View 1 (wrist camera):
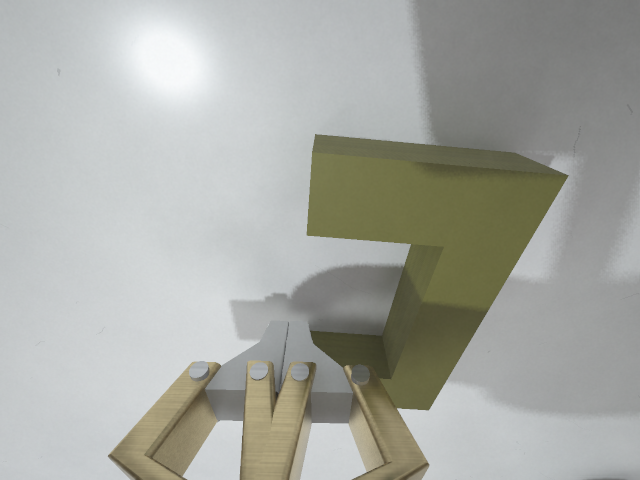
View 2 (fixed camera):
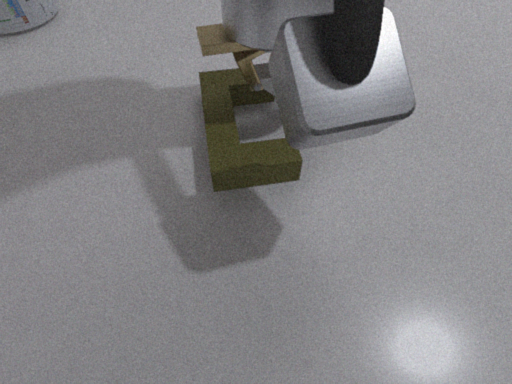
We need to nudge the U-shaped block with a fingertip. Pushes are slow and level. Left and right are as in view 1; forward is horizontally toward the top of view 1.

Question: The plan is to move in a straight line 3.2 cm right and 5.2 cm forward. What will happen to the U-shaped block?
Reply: It slides, and turns clockwise by about 15° (seen from above).
